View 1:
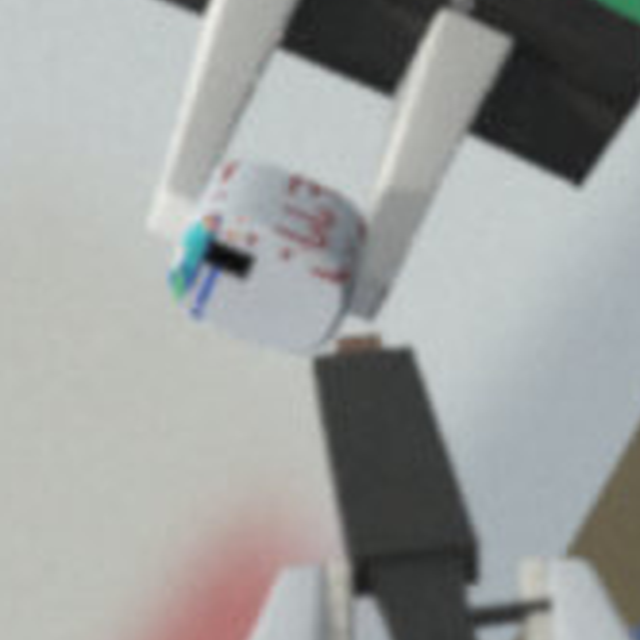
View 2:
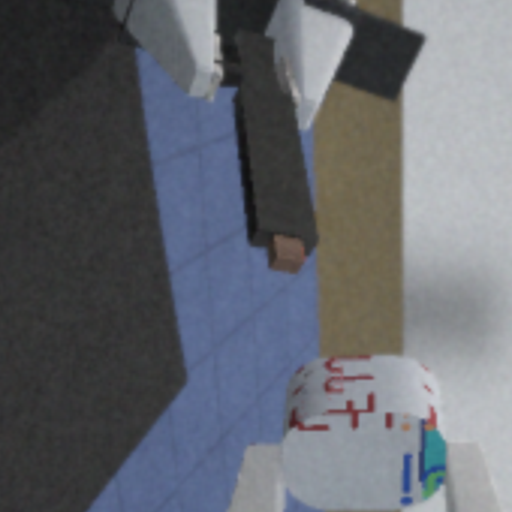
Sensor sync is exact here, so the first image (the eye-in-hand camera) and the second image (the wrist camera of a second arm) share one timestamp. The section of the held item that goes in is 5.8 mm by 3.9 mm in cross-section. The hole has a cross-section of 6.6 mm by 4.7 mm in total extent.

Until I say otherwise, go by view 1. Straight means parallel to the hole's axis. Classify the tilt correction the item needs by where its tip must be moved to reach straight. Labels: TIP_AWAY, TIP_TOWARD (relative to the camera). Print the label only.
TIP_TOWARD
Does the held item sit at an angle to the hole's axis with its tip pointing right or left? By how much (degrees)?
Left, 11°
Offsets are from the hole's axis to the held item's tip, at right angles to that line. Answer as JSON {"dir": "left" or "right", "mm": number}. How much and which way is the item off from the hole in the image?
{"dir": "right", "mm": 20}
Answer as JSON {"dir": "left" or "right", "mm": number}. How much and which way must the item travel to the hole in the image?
{"dir": "left", "mm": 20}
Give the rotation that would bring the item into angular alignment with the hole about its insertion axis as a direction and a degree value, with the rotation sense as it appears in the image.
clockwise 26 deg
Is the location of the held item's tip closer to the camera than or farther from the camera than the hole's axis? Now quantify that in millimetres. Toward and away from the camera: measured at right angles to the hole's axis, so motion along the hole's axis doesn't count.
Closer, 10 mm
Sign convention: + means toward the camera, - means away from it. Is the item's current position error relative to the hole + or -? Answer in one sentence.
The error is +.
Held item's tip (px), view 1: [357, 348]
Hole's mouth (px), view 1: [228, 259]
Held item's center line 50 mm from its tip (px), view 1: [416, 575]
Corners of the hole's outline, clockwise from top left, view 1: [213, 239], [255, 257], [244, 279], [203, 262]
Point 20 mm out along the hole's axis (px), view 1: [193, 348]
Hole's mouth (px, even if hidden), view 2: [395, 385]
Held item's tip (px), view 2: [287, 266]
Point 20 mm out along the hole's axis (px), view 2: [391, 320]
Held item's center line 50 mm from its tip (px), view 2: [262, 95]
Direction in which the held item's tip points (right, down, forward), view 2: [0.17, 0.84, -0.51]
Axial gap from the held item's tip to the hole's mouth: 21 mm
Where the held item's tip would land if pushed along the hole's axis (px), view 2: [280, 330]
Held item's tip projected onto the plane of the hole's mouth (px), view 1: [382, 253]
